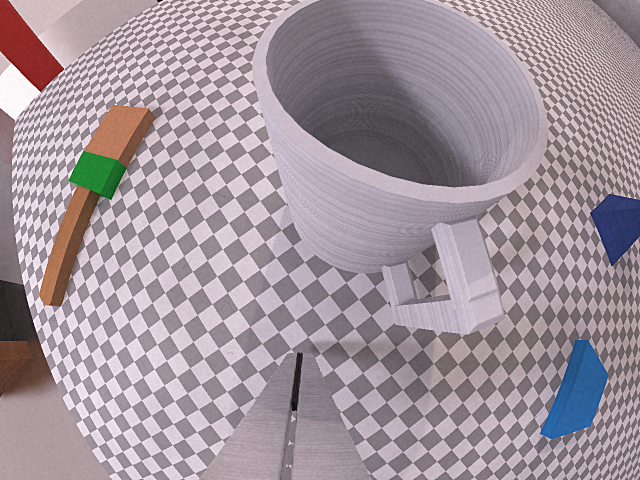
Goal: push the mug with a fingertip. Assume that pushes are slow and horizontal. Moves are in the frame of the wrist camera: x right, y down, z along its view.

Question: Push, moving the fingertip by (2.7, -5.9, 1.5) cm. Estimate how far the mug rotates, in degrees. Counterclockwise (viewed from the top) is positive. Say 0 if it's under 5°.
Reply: 0
